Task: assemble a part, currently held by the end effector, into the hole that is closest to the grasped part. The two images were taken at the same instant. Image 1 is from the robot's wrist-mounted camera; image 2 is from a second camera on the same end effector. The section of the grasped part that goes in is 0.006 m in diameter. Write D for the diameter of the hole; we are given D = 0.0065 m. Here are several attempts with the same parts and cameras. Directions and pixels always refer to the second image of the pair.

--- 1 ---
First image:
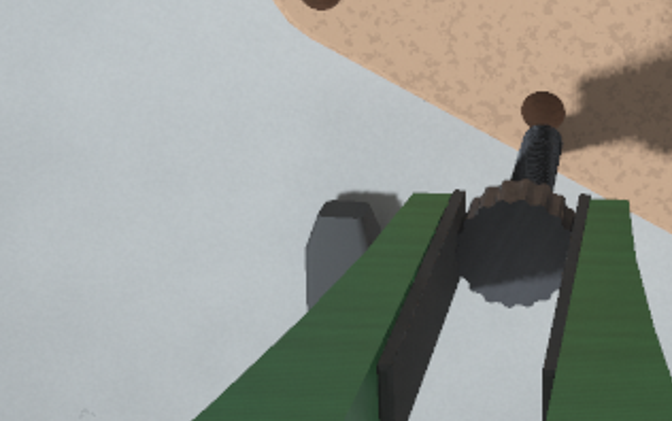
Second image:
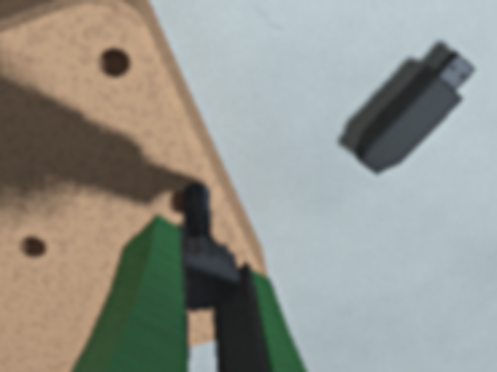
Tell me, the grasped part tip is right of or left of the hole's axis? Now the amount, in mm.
Right, 2.8 mm

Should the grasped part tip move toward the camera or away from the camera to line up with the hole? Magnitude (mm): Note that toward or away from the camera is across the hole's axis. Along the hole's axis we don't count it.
Away, 3.3 mm

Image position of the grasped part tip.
x=196, y=192

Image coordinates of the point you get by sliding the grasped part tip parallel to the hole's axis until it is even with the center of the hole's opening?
x=196, y=190

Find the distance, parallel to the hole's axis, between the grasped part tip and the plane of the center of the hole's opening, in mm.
1.0 mm

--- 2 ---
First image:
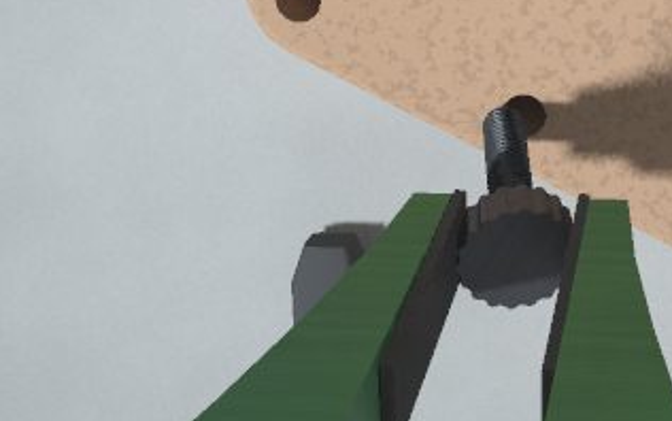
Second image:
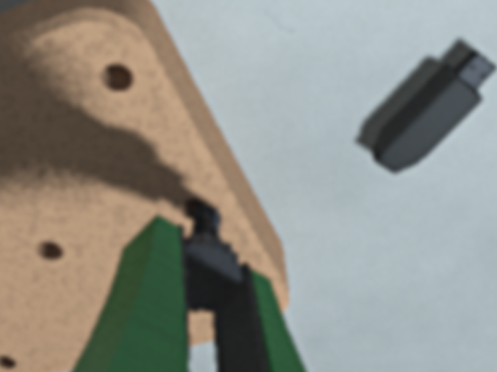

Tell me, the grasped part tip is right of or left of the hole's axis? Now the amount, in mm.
Right, 2.7 mm

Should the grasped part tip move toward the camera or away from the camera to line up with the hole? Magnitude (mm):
Toward, 1.1 mm

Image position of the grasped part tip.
x=207, y=216

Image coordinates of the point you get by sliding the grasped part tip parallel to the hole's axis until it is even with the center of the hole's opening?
x=207, y=213

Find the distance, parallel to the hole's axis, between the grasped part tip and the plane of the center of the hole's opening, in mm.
1.0 mm

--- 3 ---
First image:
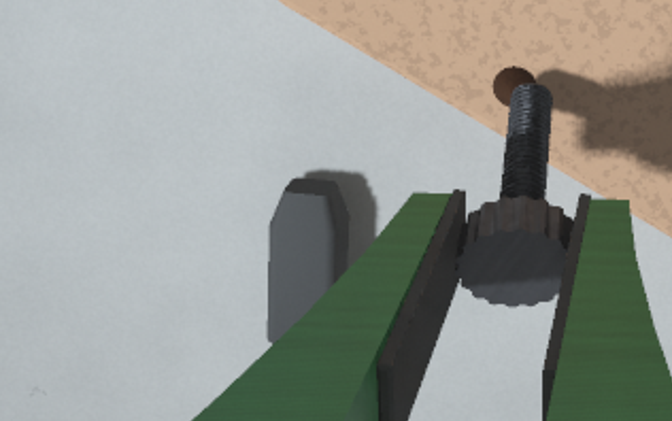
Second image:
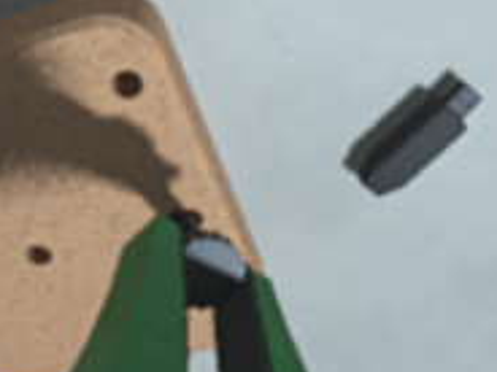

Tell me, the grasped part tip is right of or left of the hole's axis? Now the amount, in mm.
Left, 2.1 mm

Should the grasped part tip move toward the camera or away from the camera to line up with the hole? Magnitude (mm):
Away, 2.0 mm

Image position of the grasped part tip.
x=178, y=221

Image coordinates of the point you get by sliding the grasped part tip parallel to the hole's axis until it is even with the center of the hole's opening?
x=178, y=213

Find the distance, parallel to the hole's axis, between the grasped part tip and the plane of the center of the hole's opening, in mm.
2.9 mm

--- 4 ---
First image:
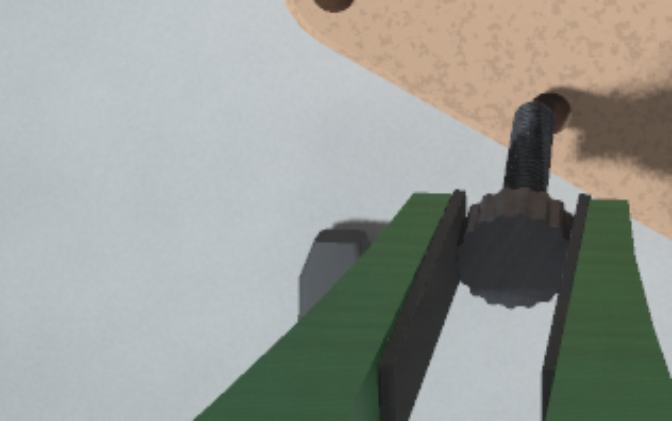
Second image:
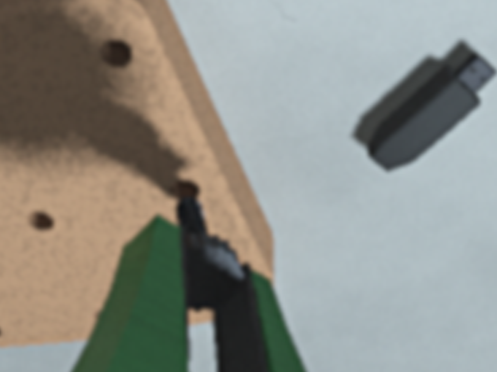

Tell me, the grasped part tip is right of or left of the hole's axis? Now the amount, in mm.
Right, 1.2 mm

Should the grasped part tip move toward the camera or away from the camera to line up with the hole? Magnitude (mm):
Toward, 1.5 mm

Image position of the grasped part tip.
x=188, y=208

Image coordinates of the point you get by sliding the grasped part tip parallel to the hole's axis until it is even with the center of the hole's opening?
x=190, y=196

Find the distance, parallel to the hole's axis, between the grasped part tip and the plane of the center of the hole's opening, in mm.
4.0 mm

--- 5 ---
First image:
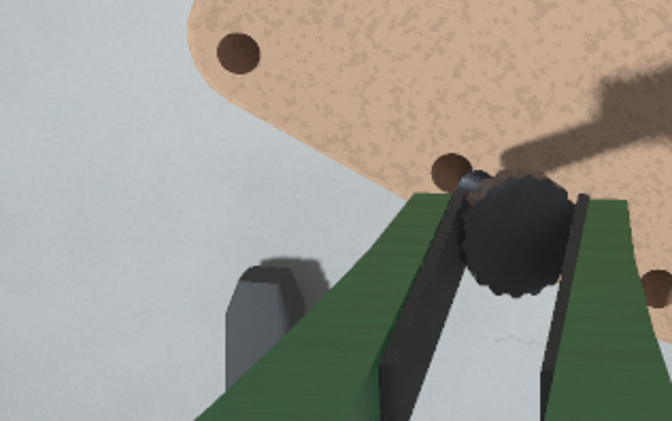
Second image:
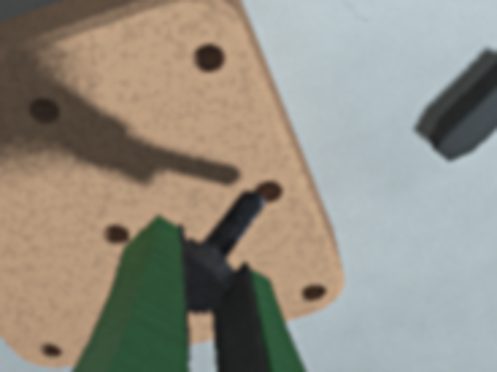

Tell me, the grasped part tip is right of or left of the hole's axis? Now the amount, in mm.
Left, 3.6 mm

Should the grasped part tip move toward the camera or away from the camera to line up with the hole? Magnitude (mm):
Away, 3.3 mm

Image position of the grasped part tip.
x=252, y=200

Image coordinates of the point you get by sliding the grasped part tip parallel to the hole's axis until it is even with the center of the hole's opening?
x=250, y=182

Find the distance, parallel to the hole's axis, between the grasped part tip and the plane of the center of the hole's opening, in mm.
6.3 mm
